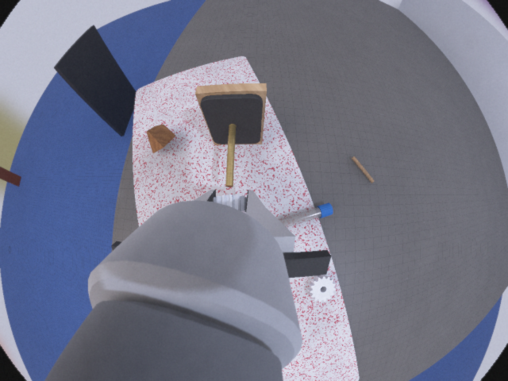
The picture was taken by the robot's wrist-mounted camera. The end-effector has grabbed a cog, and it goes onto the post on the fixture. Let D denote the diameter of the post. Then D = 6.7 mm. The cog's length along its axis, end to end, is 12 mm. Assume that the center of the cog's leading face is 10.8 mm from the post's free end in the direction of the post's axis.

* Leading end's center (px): (230, 198)
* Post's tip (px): (229, 186)
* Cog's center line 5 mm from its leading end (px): (230, 204)
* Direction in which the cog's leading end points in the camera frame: [-0.05, -0.95, 0.30]
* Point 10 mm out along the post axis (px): (229, 197)
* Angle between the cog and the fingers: 57 degrees
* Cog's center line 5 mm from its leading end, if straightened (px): (230, 204)
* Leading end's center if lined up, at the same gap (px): (229, 198)
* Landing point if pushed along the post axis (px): (230, 186)
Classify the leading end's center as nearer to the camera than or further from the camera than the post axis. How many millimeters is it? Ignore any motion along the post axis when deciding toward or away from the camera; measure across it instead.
Hard to tell from this view: probably between 4 mm nearer and 9 mm further. A closer look or another angle would help.
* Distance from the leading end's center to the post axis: 1 mm
